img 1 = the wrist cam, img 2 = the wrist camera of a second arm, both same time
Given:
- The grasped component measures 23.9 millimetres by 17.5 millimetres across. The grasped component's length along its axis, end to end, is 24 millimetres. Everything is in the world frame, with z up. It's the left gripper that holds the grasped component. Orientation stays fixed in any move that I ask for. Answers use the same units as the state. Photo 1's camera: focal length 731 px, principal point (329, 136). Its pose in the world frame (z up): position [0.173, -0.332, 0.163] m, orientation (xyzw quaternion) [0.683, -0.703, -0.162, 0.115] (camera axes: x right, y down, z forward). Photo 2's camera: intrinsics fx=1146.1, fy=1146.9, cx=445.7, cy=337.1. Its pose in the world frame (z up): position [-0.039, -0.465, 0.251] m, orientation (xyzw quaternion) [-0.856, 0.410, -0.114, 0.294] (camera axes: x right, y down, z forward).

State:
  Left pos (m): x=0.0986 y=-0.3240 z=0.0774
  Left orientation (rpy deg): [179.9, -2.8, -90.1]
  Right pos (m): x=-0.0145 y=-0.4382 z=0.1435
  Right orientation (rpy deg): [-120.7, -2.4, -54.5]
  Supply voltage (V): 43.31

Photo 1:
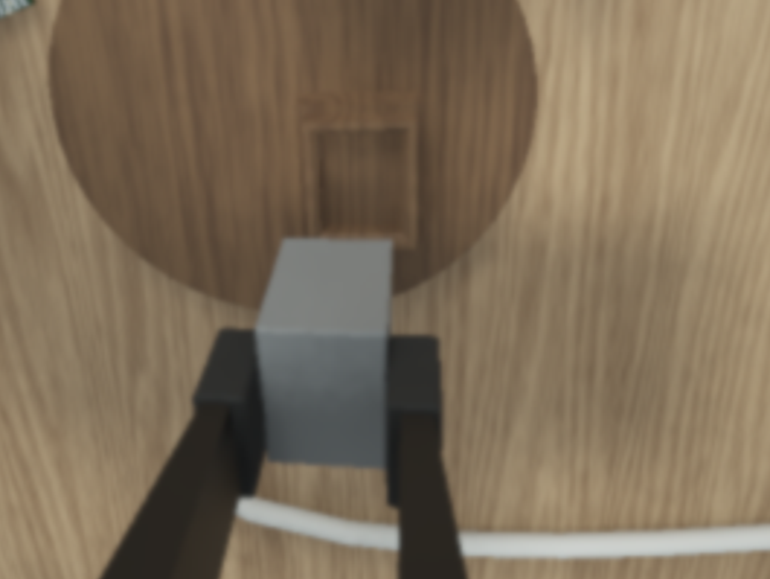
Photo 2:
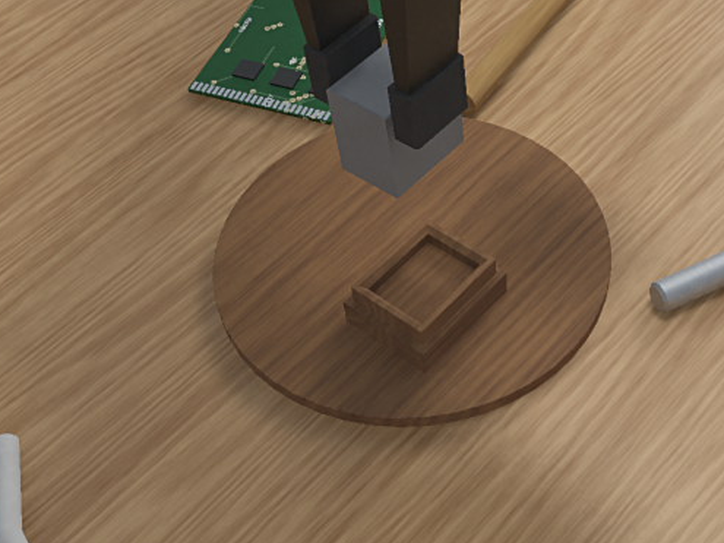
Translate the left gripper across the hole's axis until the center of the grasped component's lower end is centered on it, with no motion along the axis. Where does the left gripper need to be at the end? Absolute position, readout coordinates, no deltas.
x=0.0989 y=-0.3268 z=0.0774
